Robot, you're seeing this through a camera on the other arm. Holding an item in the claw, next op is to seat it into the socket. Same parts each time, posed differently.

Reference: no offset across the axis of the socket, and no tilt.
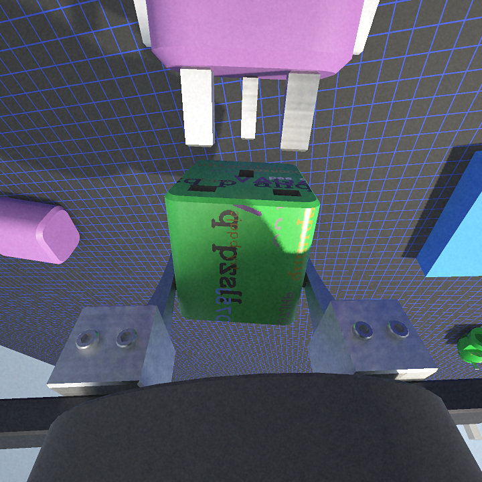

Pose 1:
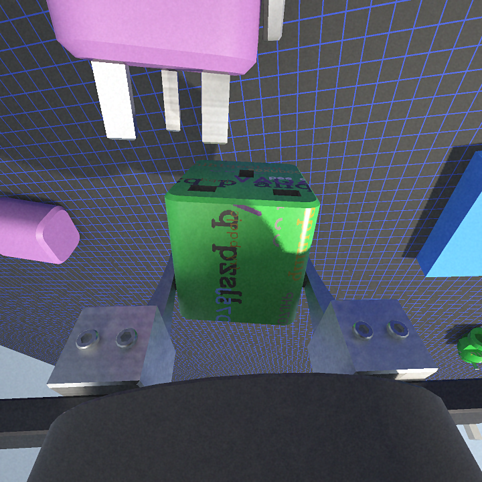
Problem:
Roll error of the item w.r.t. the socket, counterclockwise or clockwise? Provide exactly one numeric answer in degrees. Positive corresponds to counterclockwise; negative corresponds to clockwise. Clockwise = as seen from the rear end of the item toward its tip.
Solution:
13
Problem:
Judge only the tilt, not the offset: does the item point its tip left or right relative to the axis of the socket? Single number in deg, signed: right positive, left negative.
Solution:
-2
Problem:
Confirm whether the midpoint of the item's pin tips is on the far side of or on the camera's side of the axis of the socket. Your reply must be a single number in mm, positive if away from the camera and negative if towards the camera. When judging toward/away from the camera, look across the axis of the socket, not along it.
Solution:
7
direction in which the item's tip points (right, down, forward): [-0.08, 0.84, 0.54]

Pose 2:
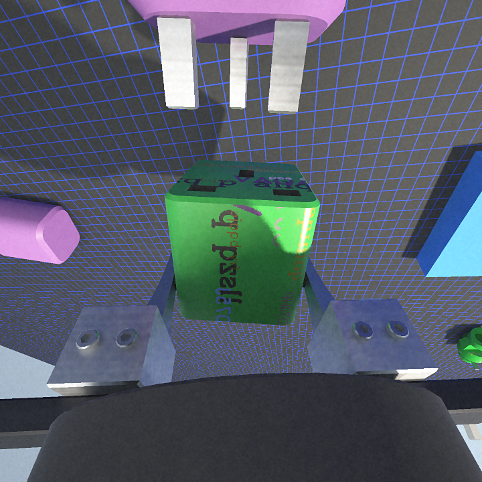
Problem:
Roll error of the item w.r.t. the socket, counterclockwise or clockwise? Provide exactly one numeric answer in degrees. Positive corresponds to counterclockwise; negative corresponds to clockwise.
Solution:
-1
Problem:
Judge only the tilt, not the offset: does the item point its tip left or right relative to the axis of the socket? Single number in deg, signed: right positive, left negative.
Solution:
0
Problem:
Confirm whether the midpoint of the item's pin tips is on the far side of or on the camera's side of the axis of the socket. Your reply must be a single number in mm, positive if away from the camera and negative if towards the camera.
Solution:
0
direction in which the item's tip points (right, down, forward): [-0.04, 0.86, 0.51]

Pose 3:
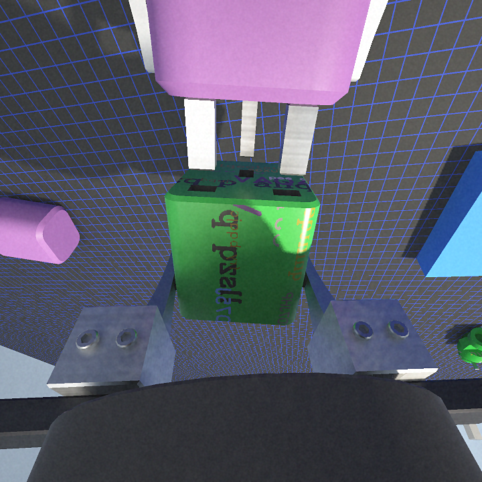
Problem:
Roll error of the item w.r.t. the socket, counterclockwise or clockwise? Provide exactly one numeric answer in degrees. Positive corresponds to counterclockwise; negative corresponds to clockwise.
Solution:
2
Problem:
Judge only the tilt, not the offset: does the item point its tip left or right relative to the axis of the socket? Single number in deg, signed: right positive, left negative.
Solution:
-1
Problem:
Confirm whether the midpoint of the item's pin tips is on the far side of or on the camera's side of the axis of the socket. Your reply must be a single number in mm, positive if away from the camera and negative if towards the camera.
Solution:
0
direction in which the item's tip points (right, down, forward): [-0.05, 0.84, 0.54]
